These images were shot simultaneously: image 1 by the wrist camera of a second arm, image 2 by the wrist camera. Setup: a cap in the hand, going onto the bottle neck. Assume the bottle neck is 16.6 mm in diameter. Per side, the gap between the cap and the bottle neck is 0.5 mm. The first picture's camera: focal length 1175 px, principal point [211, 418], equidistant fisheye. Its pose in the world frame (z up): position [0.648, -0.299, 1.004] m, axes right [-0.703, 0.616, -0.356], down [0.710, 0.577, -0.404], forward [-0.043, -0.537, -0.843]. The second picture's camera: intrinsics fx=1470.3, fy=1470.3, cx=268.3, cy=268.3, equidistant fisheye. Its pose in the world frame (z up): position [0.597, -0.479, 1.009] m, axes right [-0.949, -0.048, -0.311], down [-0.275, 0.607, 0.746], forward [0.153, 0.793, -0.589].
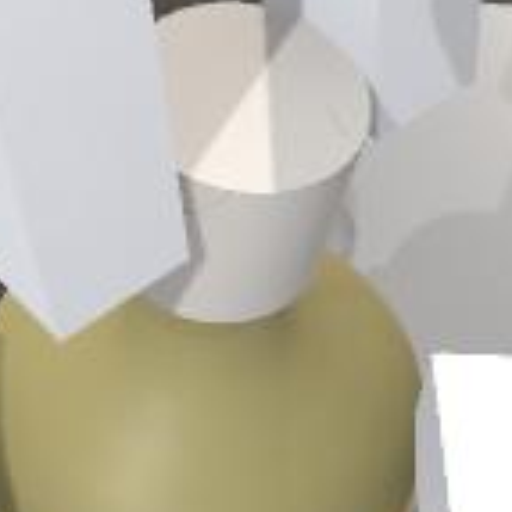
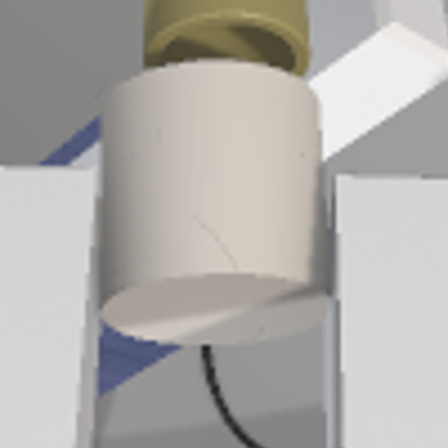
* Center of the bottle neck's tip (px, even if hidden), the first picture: [206, 222]
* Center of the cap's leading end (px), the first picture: [215, 230]
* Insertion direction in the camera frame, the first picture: [-0.04, 0.51, 0.86]
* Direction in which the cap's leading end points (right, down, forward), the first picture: [-0.12, 0.43, 0.89]
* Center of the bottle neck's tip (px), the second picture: [227, 63]
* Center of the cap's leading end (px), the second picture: [209, 109]
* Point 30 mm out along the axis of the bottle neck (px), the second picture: [237, 343]
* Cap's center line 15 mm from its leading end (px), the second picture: [214, 250]
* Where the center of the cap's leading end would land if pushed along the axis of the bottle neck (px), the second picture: [209, 82]
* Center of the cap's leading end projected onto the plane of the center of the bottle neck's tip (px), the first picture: [213, 250]

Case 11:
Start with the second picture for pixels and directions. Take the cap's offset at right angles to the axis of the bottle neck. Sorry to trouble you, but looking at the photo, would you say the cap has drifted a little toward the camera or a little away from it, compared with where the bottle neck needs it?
away

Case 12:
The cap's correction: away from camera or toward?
Toward the camera.

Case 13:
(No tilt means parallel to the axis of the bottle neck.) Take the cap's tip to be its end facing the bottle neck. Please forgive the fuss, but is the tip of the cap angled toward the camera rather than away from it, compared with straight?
Yes

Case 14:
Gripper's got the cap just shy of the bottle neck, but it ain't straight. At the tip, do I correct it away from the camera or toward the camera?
Away

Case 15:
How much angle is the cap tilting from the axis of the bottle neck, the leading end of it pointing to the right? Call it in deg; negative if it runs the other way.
0

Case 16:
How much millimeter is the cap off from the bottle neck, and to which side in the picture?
2 mm to the left

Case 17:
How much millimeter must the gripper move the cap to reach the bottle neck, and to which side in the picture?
2 mm to the right

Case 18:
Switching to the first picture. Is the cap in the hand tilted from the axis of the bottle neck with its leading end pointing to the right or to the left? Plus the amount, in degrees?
5° left

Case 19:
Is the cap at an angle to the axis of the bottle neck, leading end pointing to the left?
Yes
